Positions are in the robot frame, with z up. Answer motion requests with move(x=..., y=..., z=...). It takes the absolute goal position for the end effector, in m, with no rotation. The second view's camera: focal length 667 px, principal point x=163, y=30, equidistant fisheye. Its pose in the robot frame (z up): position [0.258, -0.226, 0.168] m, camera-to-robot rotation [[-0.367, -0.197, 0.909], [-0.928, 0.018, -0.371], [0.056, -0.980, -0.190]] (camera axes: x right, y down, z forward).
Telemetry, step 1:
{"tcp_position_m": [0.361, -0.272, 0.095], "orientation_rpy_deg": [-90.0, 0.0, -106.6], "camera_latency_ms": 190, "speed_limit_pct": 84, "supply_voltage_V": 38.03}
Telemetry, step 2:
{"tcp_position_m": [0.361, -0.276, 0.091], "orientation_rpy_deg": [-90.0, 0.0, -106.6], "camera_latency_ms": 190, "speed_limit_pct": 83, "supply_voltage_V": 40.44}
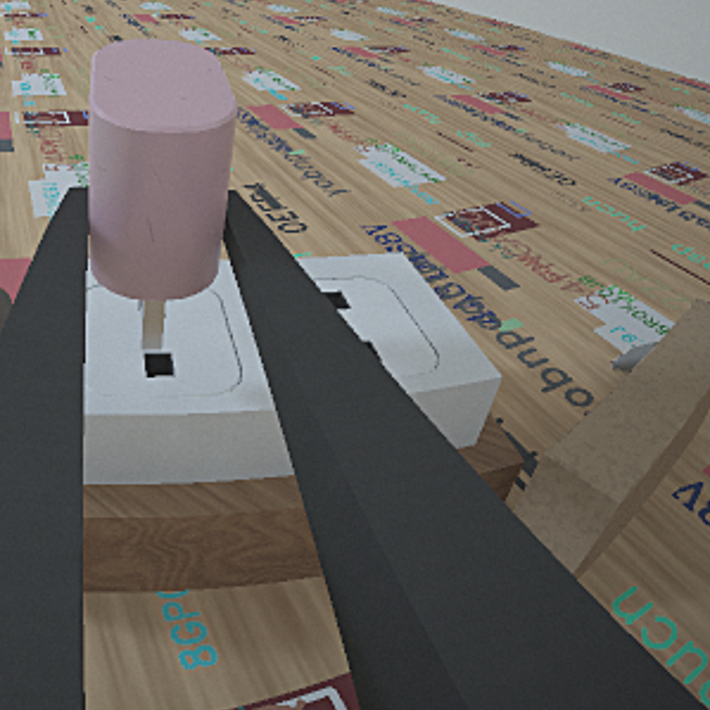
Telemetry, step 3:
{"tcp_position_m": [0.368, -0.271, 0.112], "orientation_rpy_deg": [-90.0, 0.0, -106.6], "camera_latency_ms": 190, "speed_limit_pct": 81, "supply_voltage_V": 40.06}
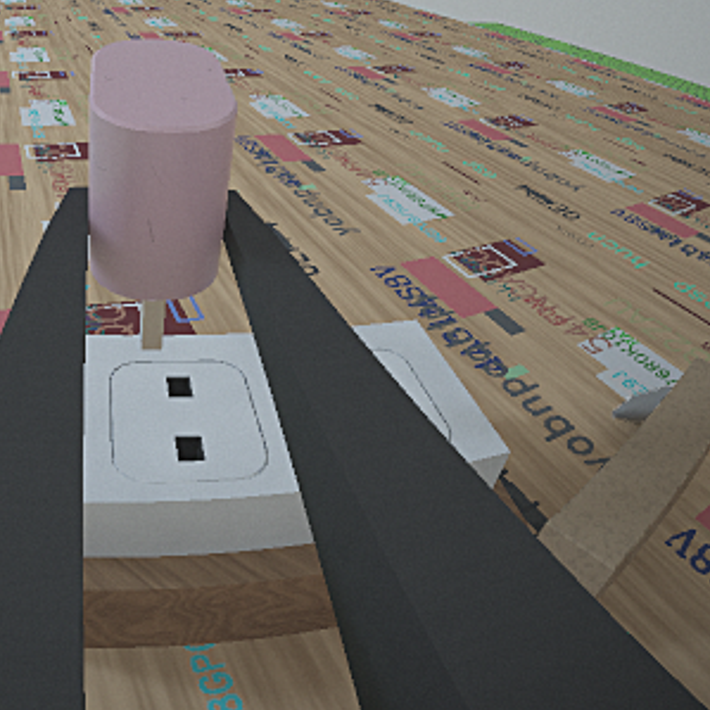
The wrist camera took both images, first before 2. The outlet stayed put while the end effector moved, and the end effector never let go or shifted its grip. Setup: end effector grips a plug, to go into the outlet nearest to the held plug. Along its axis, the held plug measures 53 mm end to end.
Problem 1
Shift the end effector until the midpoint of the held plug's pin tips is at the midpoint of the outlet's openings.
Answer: move(x=0.364, y=-0.280, z=0.079)

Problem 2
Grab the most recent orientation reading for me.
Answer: [-90.0, 0.0, -106.6]

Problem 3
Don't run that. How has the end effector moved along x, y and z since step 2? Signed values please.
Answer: [0.007, 0.005, 0.021]

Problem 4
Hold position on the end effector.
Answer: move(x=0.368, y=-0.271, z=0.112)
